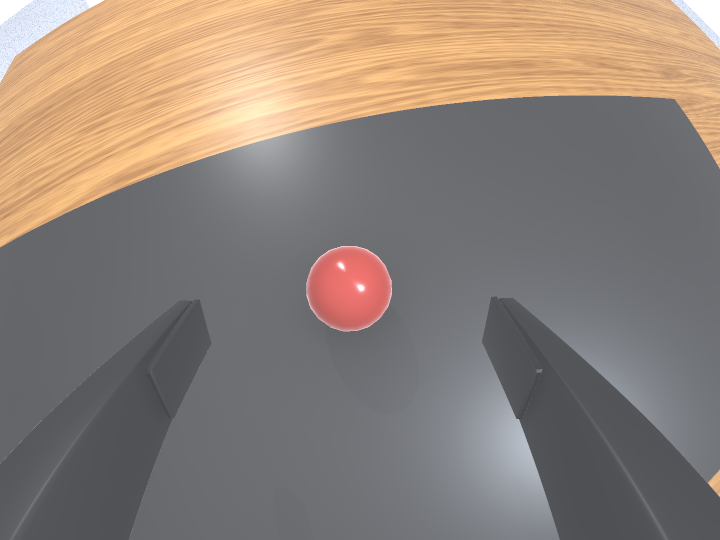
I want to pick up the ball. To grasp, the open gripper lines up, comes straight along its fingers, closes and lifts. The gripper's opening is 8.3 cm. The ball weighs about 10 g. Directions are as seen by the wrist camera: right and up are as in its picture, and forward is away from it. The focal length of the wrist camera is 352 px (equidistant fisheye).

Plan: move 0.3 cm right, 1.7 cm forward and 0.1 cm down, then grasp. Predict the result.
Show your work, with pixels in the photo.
Open fingertips: (234, 318) and (477, 316)
Their height above the table: 2.8 cm
Way in: clear.
Between the pads: nothing. They close 0.3 cm short of it.
Answer: The fingers miss it, and close on air.
